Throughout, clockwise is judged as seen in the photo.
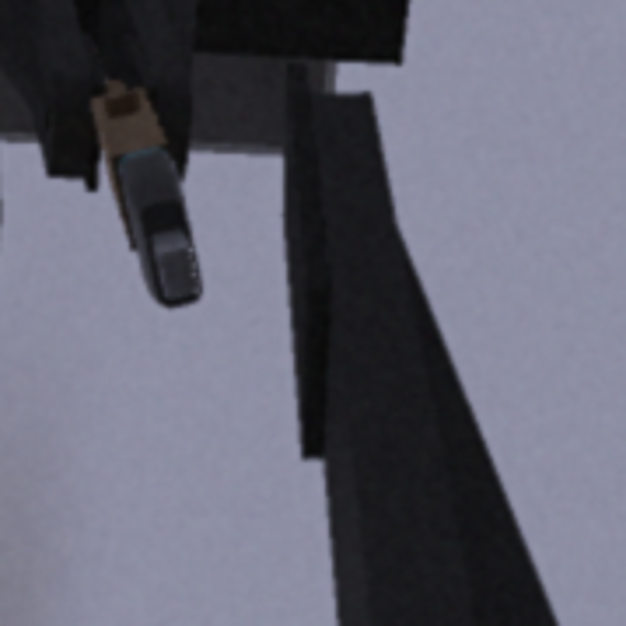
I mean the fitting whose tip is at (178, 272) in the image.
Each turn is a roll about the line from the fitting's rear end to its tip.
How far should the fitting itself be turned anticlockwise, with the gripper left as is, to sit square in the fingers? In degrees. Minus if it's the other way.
-16
